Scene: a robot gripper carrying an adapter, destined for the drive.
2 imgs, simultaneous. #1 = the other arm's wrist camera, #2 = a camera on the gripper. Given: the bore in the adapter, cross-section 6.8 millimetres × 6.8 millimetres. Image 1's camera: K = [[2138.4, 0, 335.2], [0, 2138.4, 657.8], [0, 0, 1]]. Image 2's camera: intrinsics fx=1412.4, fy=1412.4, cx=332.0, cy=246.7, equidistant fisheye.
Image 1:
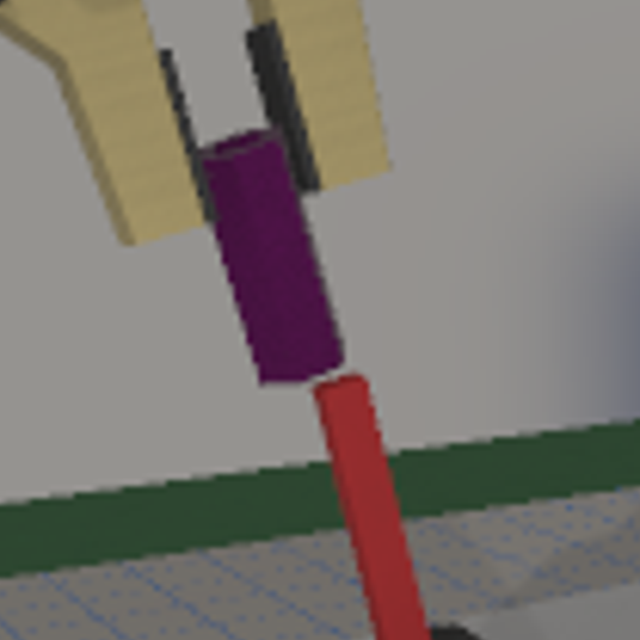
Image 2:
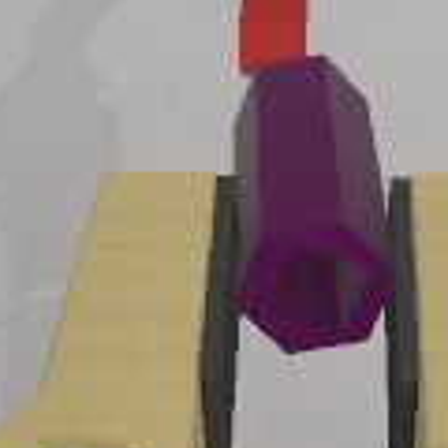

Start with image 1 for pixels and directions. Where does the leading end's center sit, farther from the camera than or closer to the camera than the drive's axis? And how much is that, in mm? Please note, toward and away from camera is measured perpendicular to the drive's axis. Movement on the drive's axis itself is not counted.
5.0 mm farther
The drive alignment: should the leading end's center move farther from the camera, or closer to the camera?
Closer
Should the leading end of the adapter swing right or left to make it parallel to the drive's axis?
Left
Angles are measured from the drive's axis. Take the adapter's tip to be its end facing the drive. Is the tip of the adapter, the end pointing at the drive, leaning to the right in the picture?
Yes
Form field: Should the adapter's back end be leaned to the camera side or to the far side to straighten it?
The back end should be leaned 7.4° to the far side.
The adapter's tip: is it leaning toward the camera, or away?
away
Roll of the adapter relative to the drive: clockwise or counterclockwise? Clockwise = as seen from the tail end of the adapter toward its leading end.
Clockwise
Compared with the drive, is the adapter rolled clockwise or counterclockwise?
Clockwise
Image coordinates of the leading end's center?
(303,368)
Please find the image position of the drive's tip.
(338,381)
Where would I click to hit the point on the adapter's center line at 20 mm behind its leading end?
(261,226)
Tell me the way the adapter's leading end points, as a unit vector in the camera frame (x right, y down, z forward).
[0.27, 0.87, 0.42]
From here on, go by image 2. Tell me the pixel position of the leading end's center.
(300,110)
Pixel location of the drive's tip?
(271,49)
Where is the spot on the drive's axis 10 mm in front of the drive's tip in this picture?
(267,107)
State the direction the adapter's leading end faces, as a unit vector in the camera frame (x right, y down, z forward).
[-0.06, -0.54, 0.84]
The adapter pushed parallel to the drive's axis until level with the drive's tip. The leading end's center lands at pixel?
(300,100)
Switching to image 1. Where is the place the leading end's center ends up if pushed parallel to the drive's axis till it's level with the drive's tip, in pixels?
(307,382)
